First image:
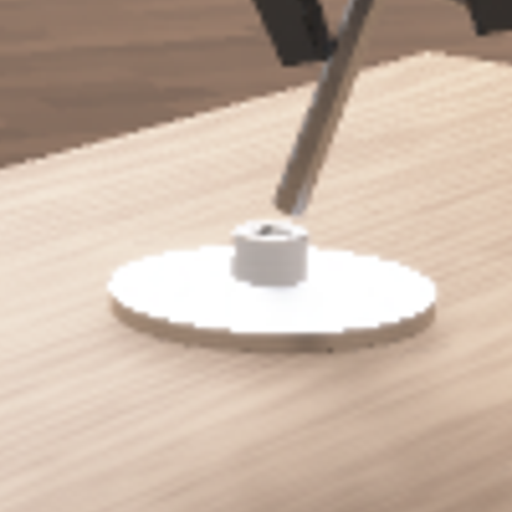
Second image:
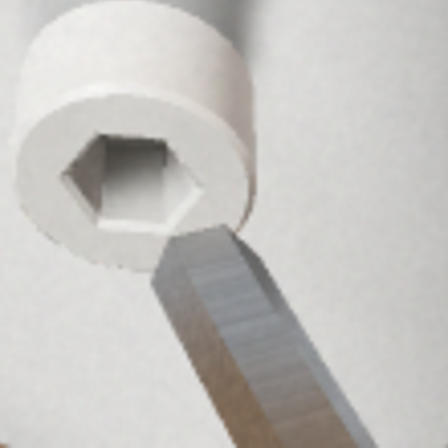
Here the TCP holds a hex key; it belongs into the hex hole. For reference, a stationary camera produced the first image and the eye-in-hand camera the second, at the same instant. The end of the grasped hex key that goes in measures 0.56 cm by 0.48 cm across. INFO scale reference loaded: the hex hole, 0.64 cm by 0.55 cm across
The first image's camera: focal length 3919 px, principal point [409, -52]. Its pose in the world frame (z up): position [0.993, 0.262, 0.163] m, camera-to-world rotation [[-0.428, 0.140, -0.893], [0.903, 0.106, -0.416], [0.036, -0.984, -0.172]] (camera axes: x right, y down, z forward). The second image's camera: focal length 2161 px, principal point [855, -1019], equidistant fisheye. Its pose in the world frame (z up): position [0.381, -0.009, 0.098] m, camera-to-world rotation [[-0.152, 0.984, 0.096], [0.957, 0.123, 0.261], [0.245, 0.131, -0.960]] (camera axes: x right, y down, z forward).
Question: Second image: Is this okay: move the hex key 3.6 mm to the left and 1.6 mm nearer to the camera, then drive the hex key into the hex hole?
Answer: No. Swing the hex key's back end 17 deg to the left and 7 deg further from the camera, pivoting on its leading end. Twist it 10 deg clockwise, as seen from its back end. Then make that move, and slide it straight in.
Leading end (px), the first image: [287, 211]
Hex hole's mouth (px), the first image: [271, 230]
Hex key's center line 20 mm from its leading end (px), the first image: [330, 96]
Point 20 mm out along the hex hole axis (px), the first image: [274, 107]
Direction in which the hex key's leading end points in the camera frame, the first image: [-0.35, 0.92, 0.19]
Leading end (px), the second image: [202, 265]
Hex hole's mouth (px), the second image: [131, 184]
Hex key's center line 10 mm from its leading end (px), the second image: [269, 385]
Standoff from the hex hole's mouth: 4.0 mm
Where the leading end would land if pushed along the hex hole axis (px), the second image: [203, 214]
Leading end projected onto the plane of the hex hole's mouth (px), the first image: [286, 235]
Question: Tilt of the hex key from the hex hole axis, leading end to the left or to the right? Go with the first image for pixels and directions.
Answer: Left
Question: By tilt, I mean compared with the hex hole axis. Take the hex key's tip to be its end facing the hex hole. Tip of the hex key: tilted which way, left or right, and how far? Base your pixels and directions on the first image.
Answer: 18° to the left
